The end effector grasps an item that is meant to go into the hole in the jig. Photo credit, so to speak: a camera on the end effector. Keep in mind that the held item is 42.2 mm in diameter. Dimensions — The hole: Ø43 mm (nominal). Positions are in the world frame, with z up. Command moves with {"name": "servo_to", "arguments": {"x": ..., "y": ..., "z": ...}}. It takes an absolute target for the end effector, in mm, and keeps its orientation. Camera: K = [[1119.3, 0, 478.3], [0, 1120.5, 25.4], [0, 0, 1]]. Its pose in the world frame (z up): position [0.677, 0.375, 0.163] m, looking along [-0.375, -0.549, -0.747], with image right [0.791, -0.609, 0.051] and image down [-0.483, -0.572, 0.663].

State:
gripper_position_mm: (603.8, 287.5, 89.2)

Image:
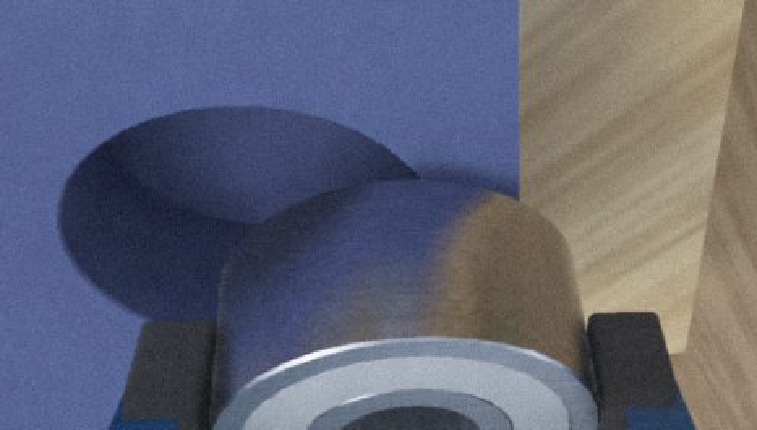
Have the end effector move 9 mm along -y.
{"name": "servo_to", "arguments": {"x": 603.8, "y": 278.5, "z": 89.2}}
